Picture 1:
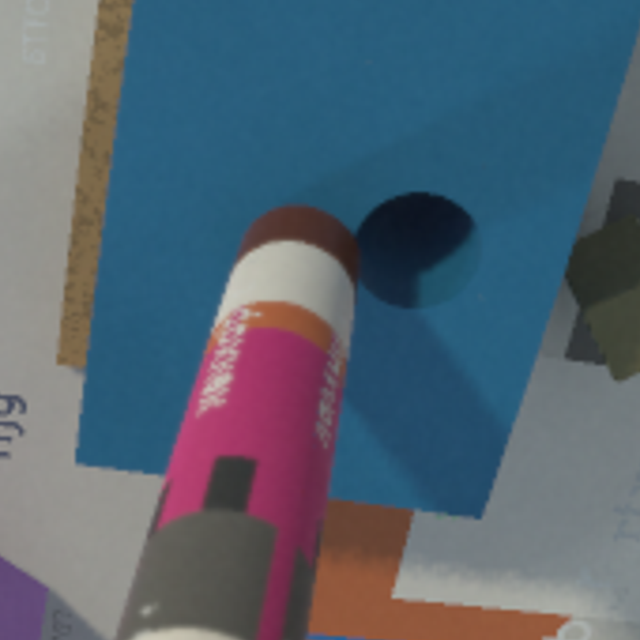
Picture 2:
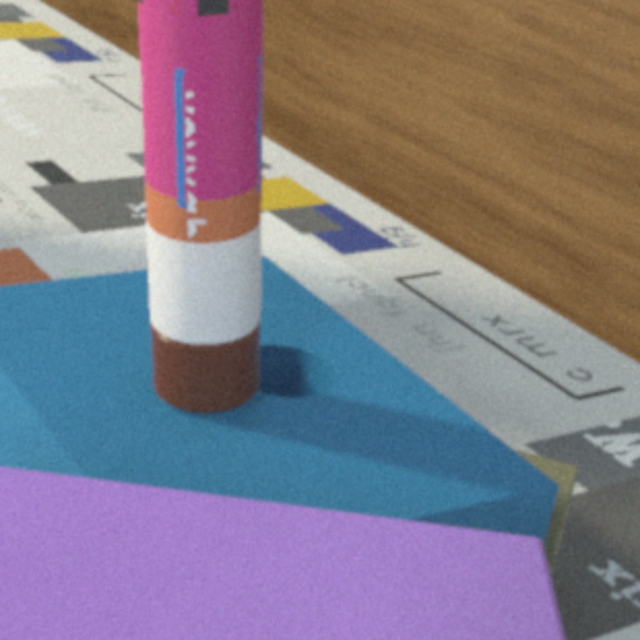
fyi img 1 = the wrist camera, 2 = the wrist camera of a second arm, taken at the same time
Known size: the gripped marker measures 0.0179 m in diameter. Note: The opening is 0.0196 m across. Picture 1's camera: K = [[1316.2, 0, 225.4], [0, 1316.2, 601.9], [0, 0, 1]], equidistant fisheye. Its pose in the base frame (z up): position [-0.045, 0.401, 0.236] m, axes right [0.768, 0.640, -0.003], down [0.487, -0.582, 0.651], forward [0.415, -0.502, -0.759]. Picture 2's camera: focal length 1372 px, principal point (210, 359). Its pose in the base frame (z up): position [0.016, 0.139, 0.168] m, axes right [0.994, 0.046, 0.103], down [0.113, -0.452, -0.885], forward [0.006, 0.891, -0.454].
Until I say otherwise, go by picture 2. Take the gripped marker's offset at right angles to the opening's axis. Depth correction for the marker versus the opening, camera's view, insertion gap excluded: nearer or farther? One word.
farther
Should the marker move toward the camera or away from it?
away
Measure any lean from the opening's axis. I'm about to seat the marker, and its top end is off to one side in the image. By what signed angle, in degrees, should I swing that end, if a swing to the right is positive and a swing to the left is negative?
6°
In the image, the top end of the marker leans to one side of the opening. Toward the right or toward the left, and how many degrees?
Toward the left, 6°
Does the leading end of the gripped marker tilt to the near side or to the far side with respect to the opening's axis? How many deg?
5 deg to the far side
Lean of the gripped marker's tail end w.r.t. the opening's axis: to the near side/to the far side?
near side
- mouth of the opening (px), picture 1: (417, 251)
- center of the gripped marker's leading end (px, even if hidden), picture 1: (300, 257)
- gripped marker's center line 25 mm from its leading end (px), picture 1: (281, 337)
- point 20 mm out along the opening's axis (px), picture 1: (434, 314)
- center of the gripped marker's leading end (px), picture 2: (206, 387)
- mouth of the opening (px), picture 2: (282, 370)
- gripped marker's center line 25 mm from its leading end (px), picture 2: (204, 254)
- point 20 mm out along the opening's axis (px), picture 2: (297, 266)
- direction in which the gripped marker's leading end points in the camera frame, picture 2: [0.01, 0.85, 0.53]
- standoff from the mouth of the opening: 0.0013 m
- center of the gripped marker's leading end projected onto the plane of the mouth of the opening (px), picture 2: (205, 393)
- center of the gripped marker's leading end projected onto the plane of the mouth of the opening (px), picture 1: (299, 253)
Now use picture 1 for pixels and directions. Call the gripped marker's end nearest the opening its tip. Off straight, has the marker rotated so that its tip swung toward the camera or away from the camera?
Away from the camera
